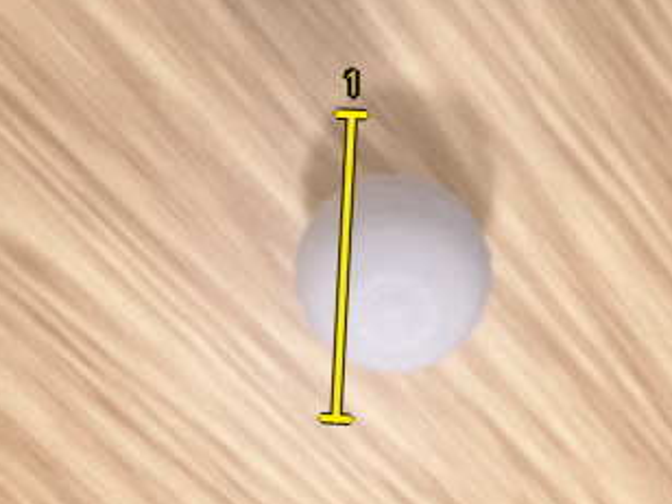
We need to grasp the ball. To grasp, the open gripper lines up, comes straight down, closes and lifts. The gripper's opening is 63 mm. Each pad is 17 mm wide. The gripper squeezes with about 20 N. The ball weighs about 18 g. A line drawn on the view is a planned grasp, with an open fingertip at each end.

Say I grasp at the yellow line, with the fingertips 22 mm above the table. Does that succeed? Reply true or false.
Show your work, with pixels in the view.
Open fingertips: (335, 418) and (351, 114)
Way in: clear.
The fingers overlap it by 16 mm from their tips.
Width at the pads: 37 mm
Once gripped, the pads press on it about 15° from head-on.
Weight: about 18 g
Center of mass: (393, 274), 10 mm horizontally from the middle of where it's gripped
The pads can hold that.
Answer: true
